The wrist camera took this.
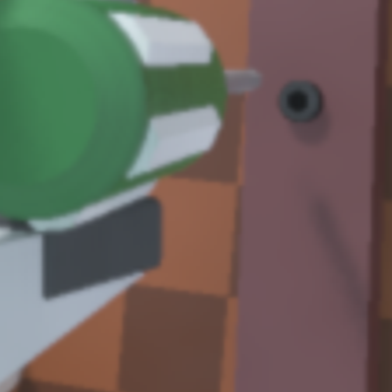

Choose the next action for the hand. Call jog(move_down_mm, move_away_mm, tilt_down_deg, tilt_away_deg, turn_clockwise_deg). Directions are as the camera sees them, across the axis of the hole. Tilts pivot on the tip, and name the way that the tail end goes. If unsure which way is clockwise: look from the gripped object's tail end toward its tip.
jog(2.7, -4.3, -2, 9, 0)

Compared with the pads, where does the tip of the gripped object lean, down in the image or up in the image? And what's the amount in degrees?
down, 2 degrees
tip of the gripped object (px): (252, 79)
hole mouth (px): (297, 101)
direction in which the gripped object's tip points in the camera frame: [0.18, 0.05, 0.98]
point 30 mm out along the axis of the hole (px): (238, 96)
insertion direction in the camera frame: [0.33, 0.10, 0.94]
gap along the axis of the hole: 11.8 mm
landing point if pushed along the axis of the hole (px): (274, 82)
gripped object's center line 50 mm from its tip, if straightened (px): (123, 64)
